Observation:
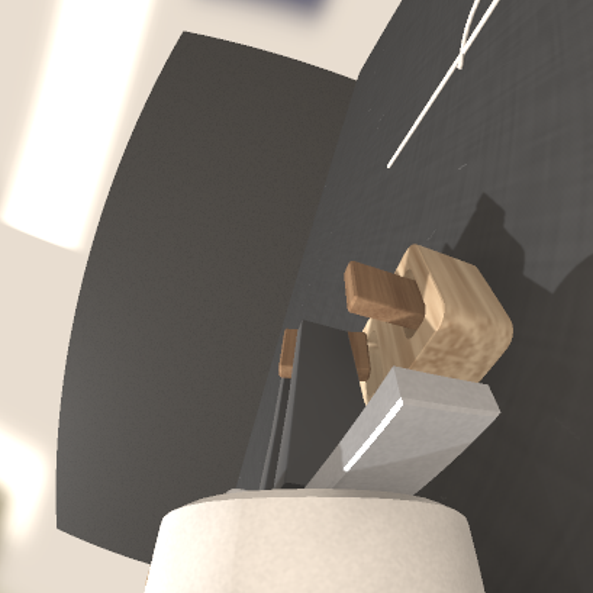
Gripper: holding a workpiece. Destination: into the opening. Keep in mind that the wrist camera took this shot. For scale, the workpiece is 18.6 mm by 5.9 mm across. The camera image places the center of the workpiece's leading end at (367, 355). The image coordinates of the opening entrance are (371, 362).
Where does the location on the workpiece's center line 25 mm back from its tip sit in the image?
(291, 352)
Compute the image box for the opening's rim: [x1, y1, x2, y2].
[362, 330, 382, 396]
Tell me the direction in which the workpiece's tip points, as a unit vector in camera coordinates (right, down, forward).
[1.00, 0.05, -0.01]
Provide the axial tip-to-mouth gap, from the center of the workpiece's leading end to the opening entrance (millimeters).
2.5 mm
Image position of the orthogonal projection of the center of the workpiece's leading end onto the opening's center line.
(364, 360)
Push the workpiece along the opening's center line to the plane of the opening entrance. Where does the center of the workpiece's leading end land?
(374, 357)
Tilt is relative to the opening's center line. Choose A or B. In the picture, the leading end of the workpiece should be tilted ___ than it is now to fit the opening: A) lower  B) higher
A
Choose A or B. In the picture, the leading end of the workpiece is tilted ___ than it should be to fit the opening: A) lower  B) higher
B
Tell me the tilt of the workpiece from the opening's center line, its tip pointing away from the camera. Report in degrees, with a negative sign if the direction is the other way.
-12.6
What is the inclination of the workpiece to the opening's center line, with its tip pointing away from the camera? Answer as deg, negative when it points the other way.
-12.6
